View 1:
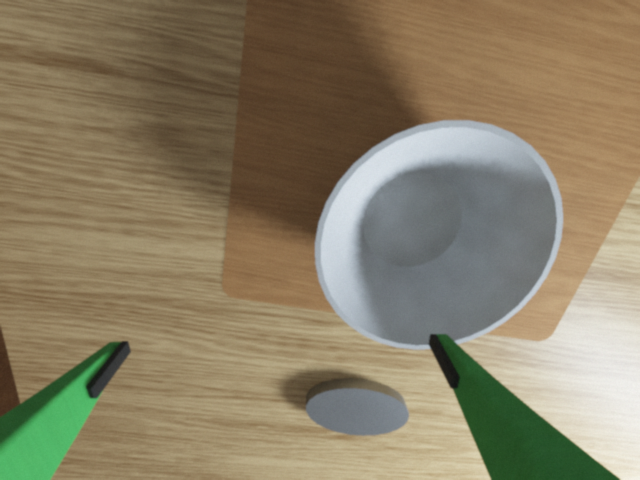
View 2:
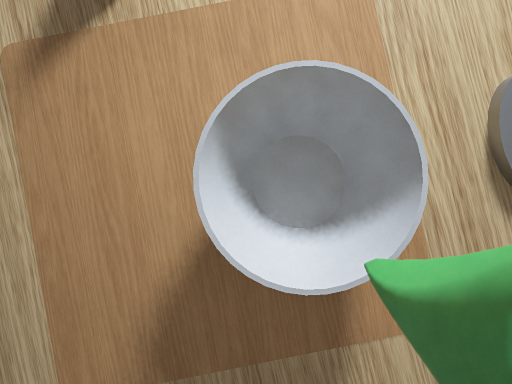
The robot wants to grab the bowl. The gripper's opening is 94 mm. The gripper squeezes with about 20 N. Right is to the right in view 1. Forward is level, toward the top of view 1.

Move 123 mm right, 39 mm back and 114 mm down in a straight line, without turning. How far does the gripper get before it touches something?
About 138 mm
